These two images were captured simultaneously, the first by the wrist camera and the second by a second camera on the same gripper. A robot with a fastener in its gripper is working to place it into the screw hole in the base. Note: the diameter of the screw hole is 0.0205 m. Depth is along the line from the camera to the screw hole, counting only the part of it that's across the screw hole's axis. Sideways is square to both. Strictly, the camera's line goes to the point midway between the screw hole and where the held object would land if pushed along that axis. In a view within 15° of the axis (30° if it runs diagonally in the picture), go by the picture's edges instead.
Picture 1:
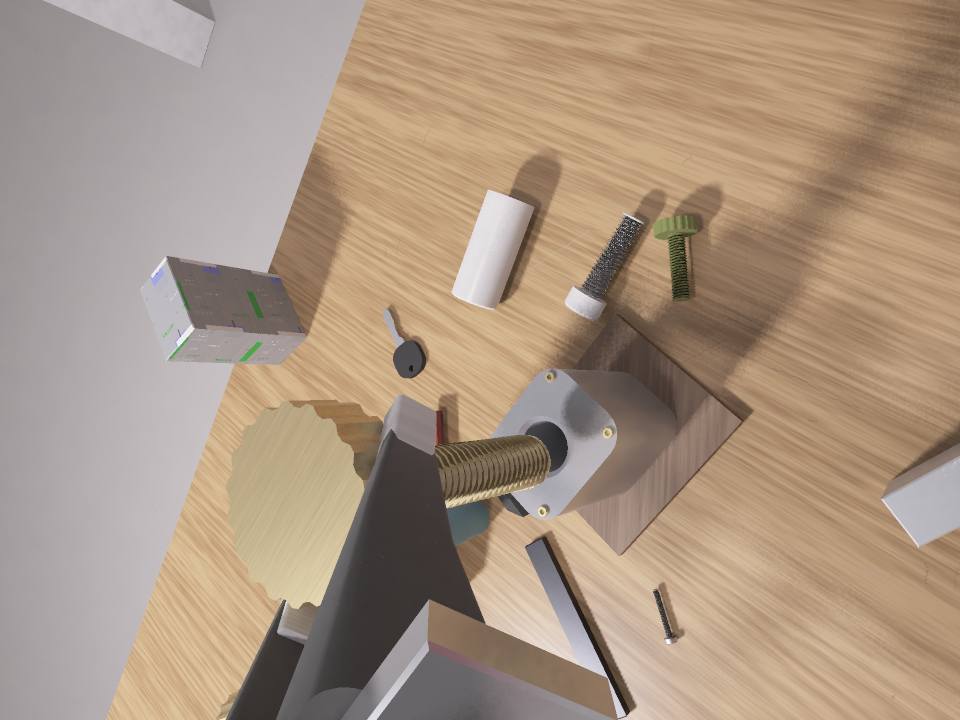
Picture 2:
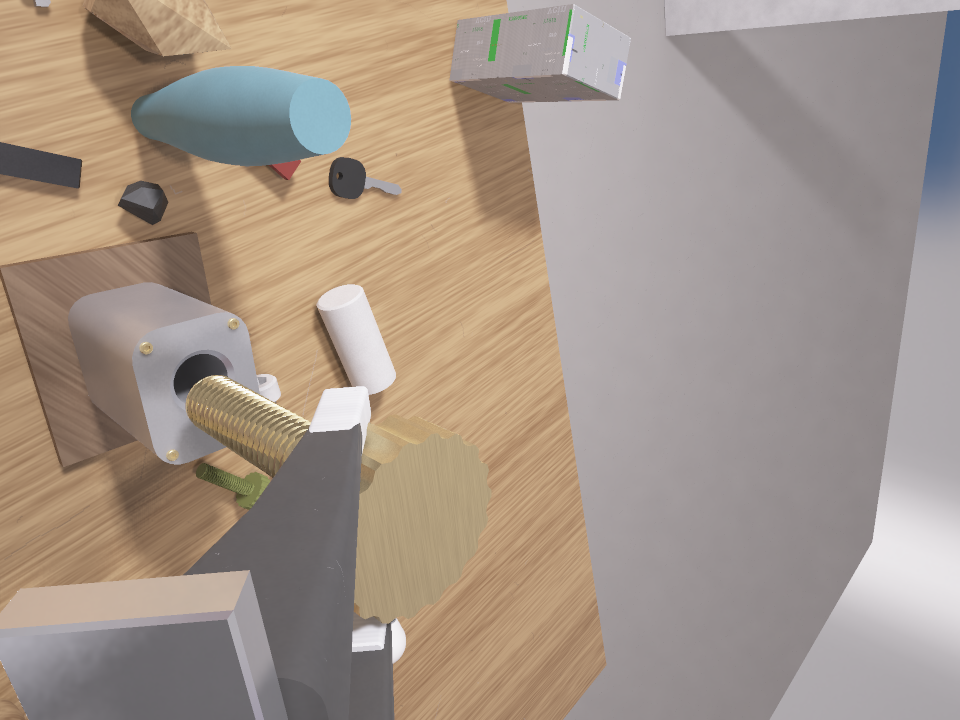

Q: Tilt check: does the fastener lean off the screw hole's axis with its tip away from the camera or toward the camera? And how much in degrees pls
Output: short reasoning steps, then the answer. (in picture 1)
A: If it were straight, the fastener would be seen about 30° from end-on
It's seen about 30° from end-on
Its tail end leans 30 - 30 = 0°
So: 0 degrees

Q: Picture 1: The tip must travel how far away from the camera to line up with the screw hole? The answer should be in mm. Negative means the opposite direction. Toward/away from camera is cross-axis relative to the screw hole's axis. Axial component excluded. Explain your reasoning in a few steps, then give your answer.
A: Picture 1: tip at [528, 460], screw hole at [542, 447]
Picture 2: tip at [212, 401], screw hole at [203, 381]
Let g be the gap along the axis, d the offset away from picture 1's camera, and s the offset downward in picture 1
s ≈ 4.3 mm
In picture 1 it looks 5.9 mm out along the axis: 0.49 g + 0.87 d - 0.01 s = 5.9
In picture 2 it looks 6.0 mm out along the axis: 0.48 g - 0.14 d - 0.86 s = 6.0
Solving: g = 19.1 mm, d = -3.9 mm
So: 3.9

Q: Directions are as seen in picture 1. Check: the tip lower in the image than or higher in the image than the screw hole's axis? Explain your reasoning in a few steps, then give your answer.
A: Tip at [528, 460], screw hole at [542, 447]
Gap along the axis ≈ 19.0 mm
Pushed straight in, it lands at [552, 456]
Its miss has a component of 11.0 px down in the image
Scale that way ≈ 2.56 px/mm
Offset = 11.0 / 2.56 = 4.3 mm
So: Lower
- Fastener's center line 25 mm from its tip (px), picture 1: [491, 467]
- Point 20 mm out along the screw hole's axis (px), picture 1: [516, 450]
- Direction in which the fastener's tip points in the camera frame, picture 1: [0.55, 0.03, 0.83]
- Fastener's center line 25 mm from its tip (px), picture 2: [247, 422]
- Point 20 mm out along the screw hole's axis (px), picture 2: [228, 396]
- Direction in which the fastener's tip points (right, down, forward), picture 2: [-0.71, -0.24, 0.66]
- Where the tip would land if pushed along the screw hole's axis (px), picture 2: [189, 387]

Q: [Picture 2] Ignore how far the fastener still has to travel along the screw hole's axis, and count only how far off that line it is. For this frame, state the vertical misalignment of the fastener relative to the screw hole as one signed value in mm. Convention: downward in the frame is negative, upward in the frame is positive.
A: -4.4 mm
